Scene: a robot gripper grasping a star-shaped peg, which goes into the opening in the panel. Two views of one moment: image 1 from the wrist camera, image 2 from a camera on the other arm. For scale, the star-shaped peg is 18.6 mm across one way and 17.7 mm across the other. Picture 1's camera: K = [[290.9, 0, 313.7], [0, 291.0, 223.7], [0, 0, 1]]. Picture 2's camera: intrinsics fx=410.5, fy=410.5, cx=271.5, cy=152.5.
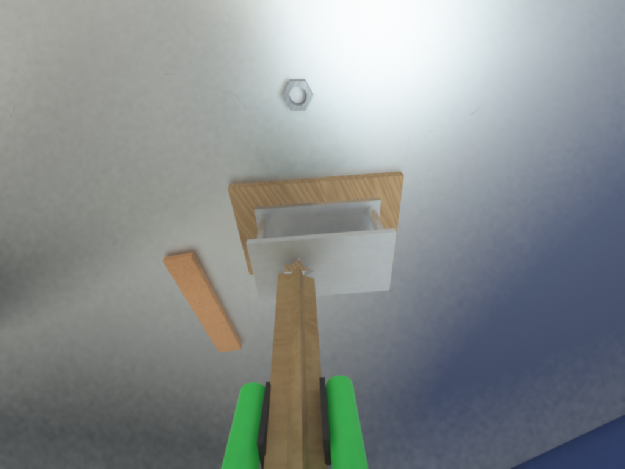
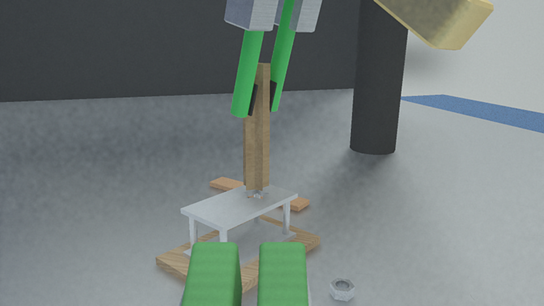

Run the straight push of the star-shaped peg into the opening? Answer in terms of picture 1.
Yes. It's lined up and straight, so push it straight in.
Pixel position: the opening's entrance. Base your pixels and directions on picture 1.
x=295, y=272
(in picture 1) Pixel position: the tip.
x=295, y=280
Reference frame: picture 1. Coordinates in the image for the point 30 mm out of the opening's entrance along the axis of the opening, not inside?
x=294, y=320
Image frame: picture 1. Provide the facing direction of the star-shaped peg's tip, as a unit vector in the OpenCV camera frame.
[-0.05, -0.56, 0.83]
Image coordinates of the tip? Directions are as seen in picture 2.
x=255, y=186
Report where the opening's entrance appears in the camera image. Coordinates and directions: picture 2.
x=255, y=194
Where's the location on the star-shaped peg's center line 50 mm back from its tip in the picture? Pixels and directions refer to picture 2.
x=255, y=117
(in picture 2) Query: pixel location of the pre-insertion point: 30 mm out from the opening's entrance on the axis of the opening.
x=255, y=153
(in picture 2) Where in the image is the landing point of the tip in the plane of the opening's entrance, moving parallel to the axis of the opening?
x=255, y=194
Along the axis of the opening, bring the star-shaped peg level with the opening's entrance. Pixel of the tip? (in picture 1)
x=295, y=272
